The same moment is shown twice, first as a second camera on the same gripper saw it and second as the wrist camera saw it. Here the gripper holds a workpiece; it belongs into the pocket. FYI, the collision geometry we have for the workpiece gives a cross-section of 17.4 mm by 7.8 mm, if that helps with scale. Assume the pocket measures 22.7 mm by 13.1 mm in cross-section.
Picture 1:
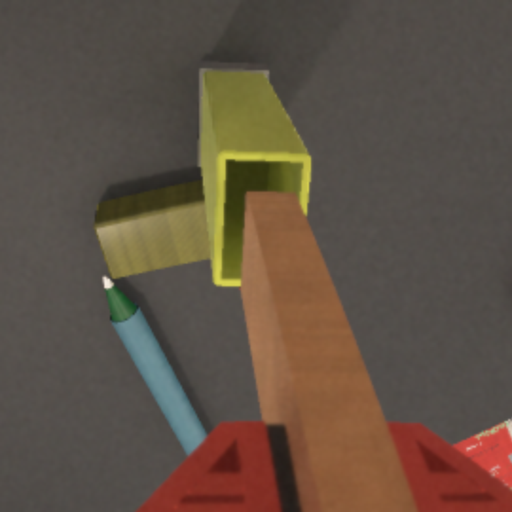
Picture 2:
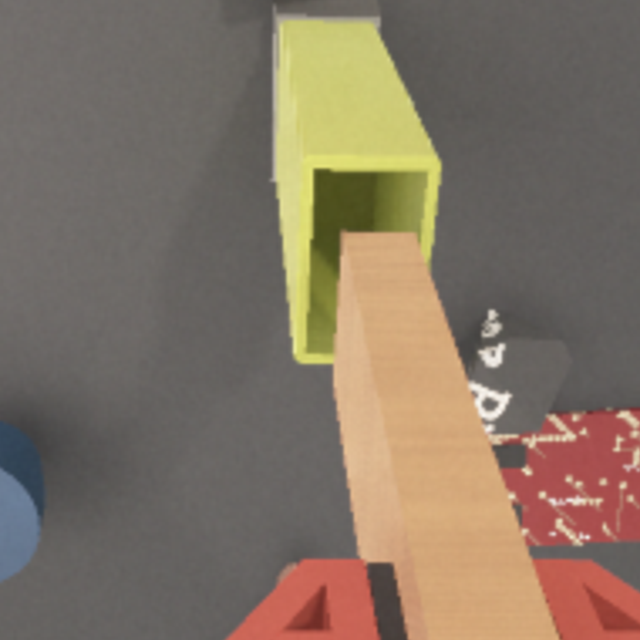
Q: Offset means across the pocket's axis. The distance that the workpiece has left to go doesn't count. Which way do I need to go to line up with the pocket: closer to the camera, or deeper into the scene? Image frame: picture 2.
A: Closer to the camera.

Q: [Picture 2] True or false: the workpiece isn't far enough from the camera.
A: False

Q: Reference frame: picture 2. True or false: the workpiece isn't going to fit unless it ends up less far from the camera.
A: True
